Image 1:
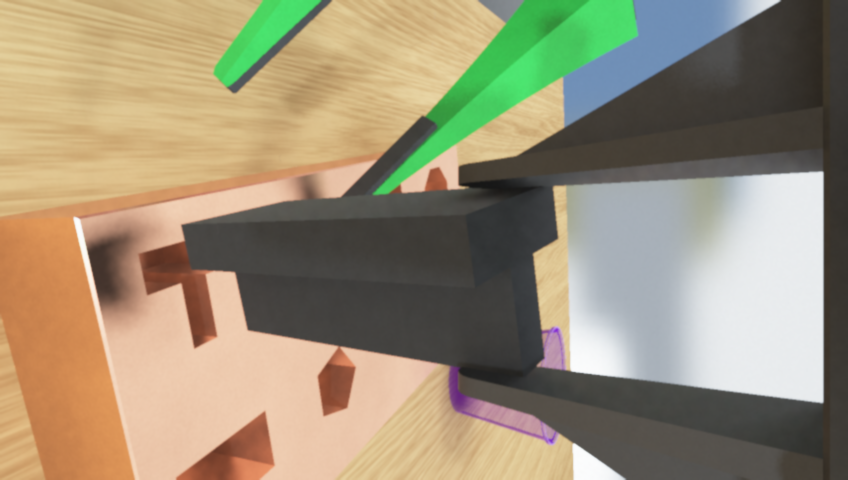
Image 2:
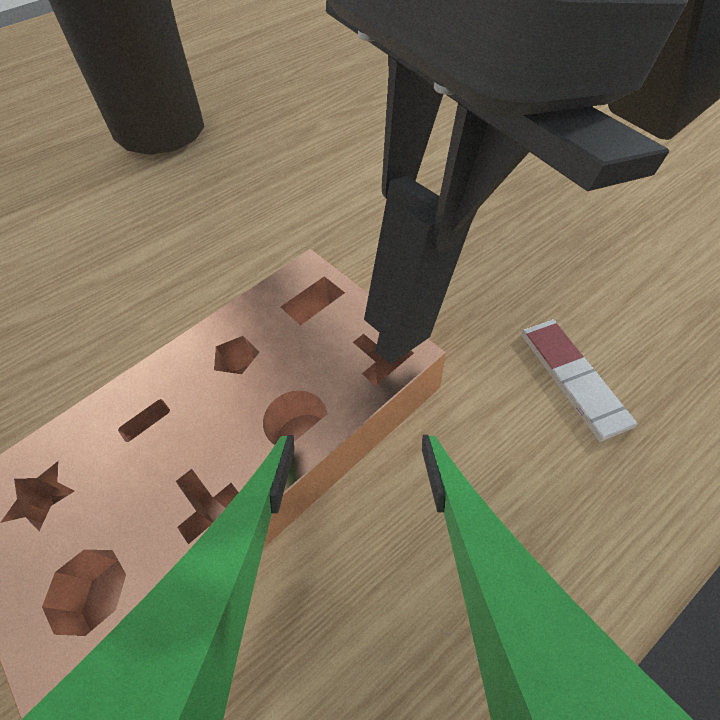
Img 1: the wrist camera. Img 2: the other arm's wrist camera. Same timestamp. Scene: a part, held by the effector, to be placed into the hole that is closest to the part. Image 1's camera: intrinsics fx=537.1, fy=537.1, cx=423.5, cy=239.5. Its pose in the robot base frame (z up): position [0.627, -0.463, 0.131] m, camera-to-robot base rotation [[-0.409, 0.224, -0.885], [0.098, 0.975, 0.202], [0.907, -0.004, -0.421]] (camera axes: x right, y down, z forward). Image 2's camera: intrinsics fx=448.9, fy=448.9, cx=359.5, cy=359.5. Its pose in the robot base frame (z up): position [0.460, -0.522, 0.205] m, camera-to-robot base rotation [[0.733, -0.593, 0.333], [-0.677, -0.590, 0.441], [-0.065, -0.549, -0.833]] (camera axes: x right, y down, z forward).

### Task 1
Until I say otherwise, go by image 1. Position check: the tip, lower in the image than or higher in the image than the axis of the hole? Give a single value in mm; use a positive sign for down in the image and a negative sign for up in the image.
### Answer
-5.7
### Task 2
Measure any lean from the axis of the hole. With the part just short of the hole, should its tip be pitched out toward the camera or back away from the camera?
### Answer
Out toward the camera
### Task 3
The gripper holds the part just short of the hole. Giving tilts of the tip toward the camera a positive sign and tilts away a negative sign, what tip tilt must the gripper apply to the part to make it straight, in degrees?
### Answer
+12.7°
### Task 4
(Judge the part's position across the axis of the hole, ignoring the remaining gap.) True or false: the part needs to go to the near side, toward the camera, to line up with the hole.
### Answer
False
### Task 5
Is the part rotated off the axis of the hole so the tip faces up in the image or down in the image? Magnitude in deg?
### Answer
1.5° up
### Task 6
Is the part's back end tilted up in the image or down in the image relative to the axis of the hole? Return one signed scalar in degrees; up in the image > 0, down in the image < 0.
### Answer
-1.5
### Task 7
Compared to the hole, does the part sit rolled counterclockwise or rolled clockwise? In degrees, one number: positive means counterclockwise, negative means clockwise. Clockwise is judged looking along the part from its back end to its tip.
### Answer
0.7
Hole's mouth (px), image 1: [196, 292]
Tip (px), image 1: [249, 269]
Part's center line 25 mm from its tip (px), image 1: [328, 273]
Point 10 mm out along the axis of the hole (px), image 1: [228, 294]
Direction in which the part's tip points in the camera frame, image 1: [-0.79, 0.00, 0.61]
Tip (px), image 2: [389, 332]
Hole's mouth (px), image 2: [376, 353]
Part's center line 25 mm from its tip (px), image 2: [400, 289]
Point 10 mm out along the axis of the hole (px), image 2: [375, 340]
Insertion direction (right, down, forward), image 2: [0.06, 0.55, 0.83]
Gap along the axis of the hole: 20.1 mm
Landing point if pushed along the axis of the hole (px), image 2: [390, 358]
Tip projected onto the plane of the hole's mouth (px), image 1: [182, 267]
